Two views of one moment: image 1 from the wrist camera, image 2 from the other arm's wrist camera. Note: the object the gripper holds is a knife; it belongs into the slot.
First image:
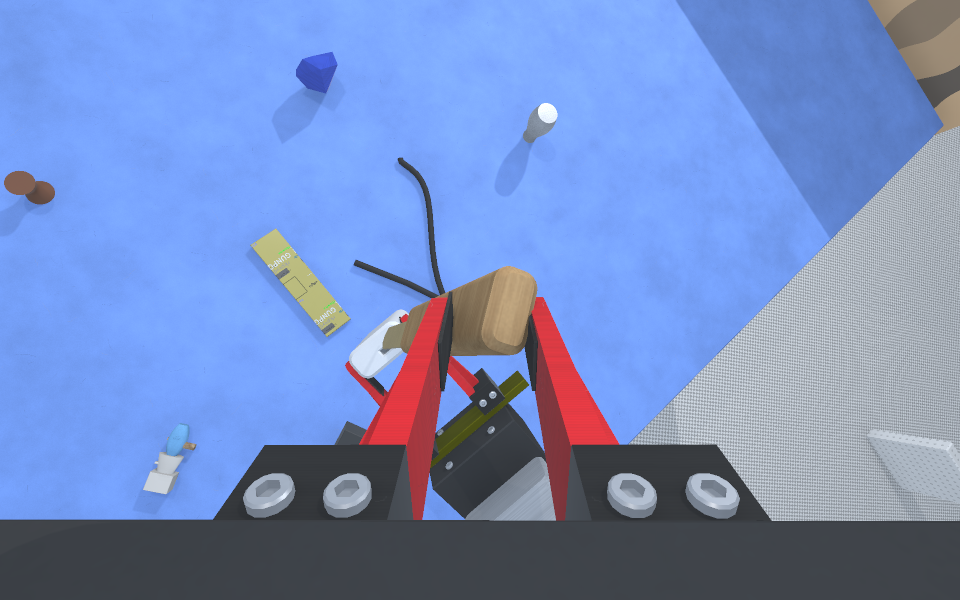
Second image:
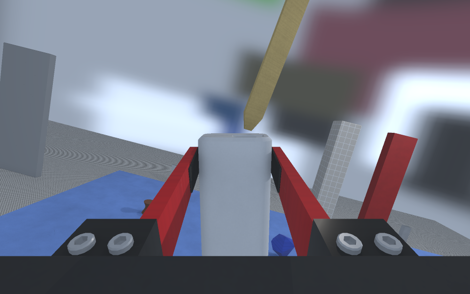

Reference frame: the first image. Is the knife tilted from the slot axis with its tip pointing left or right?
Left
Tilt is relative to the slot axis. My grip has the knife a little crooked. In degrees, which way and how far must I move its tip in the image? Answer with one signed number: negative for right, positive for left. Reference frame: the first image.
-16.6°
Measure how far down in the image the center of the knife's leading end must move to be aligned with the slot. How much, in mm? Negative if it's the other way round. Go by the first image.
4
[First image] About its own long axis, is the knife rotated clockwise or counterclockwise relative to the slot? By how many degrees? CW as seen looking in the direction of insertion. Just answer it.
32.3 degrees counterclockwise
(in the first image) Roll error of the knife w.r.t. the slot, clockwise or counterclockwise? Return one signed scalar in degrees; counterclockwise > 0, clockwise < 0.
32.3
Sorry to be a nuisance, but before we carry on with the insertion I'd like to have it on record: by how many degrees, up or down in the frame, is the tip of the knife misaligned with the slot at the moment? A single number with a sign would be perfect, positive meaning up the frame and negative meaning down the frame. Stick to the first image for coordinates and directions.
-11.7°
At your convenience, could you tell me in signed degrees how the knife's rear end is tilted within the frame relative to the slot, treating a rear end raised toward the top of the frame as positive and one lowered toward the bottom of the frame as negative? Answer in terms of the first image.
+11.7°
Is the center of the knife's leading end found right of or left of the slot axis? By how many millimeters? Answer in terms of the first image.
3 mm left
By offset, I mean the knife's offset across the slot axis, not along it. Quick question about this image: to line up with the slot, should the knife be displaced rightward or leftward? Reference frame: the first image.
It should be displaced rightward.
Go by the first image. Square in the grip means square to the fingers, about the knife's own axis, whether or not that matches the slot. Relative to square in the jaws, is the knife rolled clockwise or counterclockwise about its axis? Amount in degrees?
15.4 degrees clockwise
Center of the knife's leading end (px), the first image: [384, 338]
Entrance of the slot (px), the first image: [390, 345]
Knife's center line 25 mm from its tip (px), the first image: [393, 336]
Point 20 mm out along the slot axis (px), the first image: [387, 352]
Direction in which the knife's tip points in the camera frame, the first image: [-0.39, 0.13, 0.91]
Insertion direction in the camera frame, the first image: [-0.11, -0.08, 0.99]
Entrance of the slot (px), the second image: [247, 135]
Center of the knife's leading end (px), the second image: [247, 129]
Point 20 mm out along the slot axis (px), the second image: [248, 94]
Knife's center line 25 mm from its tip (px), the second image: [265, 83]
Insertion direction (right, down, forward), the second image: [0.00, 0.98, 0.18]
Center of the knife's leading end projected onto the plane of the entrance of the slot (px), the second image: [247, 134]
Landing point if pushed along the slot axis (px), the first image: [384, 338]
